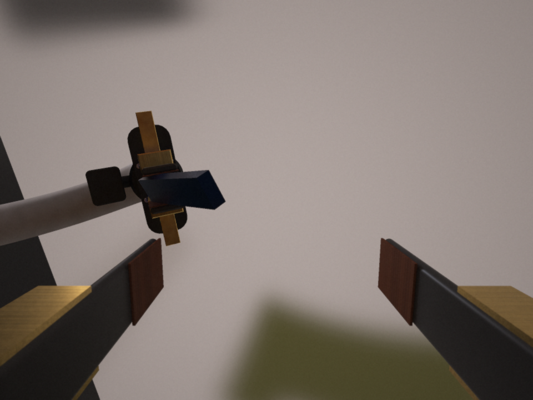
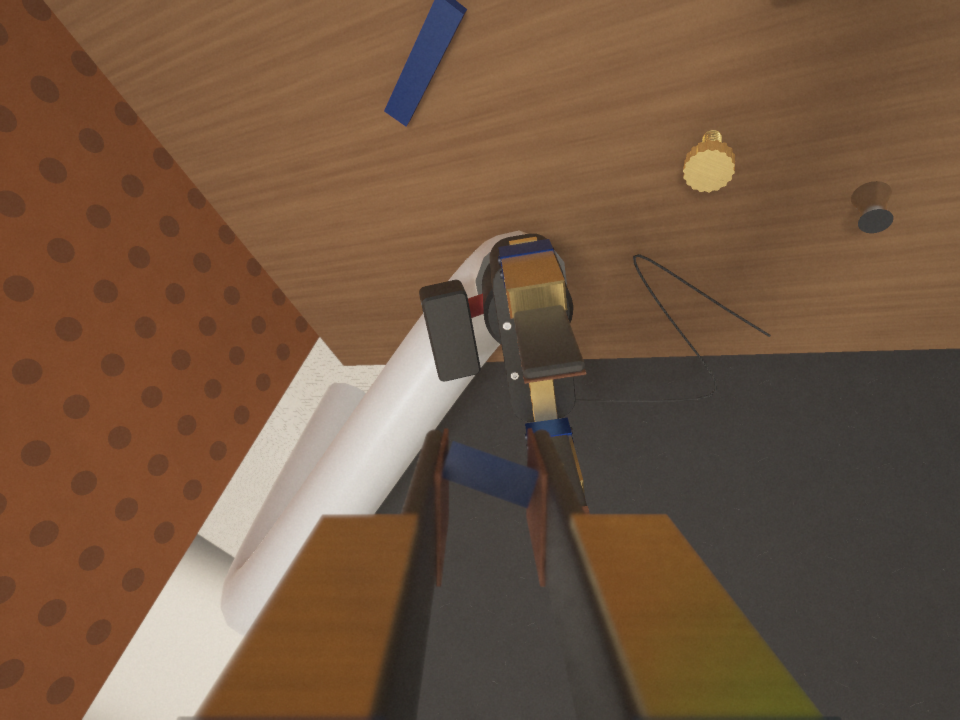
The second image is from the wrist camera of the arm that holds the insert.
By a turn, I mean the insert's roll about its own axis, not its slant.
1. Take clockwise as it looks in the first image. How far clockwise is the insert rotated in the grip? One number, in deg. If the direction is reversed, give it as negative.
-19
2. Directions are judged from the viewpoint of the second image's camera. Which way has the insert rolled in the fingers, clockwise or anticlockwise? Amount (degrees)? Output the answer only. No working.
19° clockwise
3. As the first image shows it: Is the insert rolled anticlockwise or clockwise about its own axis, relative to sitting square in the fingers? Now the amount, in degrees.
19° anticlockwise
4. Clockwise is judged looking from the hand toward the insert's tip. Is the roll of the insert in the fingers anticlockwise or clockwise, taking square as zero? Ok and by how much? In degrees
19° clockwise
